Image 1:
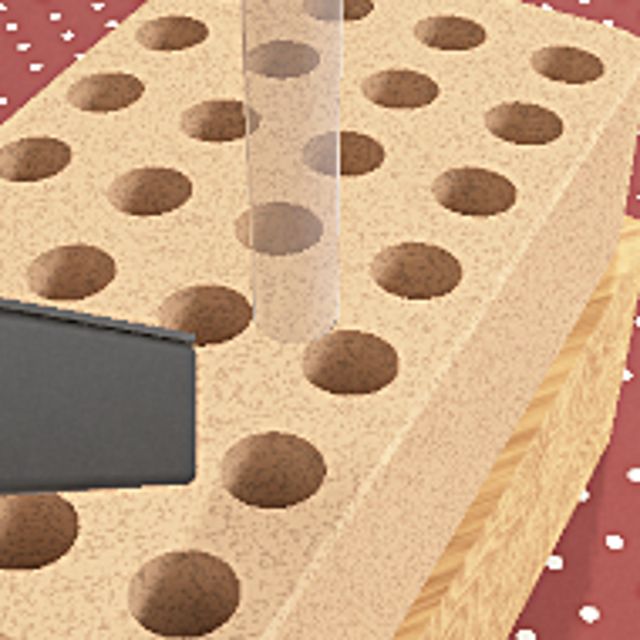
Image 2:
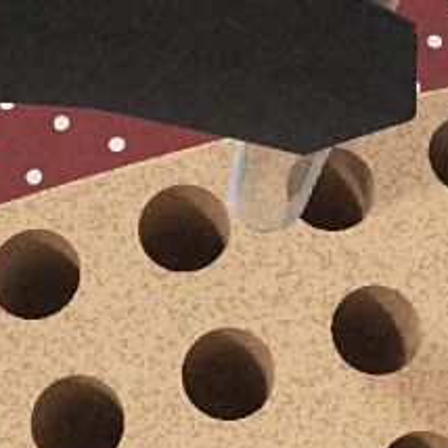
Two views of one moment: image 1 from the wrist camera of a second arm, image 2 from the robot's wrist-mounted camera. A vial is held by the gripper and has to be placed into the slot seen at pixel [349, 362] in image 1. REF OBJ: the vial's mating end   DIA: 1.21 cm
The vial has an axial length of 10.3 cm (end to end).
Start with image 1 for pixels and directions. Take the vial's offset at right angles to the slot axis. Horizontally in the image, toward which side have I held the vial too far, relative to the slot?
The left.
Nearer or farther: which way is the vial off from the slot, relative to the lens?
Nearer
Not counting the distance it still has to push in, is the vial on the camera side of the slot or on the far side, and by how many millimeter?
On the camera side, 9 mm.
